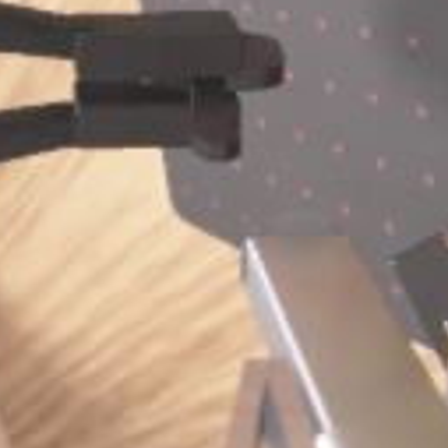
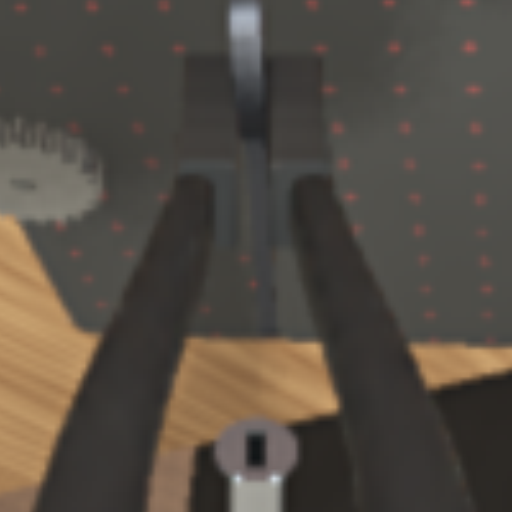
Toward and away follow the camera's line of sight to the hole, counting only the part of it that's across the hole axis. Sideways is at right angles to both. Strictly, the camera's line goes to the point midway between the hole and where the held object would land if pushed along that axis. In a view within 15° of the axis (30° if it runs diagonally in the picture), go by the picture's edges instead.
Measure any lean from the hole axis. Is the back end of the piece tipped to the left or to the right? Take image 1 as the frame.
right

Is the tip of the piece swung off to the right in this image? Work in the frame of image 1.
No.

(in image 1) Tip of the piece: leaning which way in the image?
Left

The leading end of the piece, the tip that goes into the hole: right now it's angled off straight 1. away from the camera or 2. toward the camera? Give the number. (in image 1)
2

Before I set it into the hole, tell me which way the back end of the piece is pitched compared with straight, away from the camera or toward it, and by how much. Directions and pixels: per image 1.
Away from the camera by 7°

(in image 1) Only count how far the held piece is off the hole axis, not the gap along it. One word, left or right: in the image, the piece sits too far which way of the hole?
left

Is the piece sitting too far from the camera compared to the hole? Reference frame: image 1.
No
